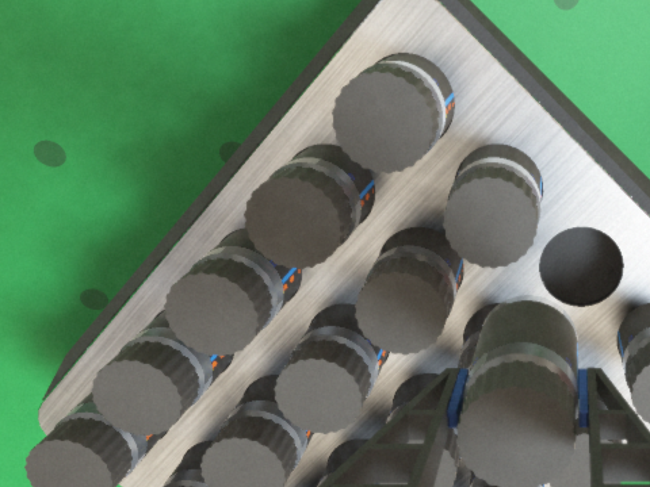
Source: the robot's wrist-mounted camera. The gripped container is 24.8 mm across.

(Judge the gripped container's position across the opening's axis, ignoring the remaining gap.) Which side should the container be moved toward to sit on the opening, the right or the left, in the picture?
right
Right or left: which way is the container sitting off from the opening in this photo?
left
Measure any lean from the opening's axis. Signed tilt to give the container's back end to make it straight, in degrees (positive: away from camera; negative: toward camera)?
+2°
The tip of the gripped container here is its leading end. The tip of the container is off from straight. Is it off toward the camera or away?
away
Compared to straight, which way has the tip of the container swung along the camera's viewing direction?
Away from the camera
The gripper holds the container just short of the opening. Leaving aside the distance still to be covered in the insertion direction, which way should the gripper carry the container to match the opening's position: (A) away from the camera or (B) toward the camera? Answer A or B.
B
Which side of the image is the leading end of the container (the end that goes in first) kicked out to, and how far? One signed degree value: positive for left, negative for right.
-2°
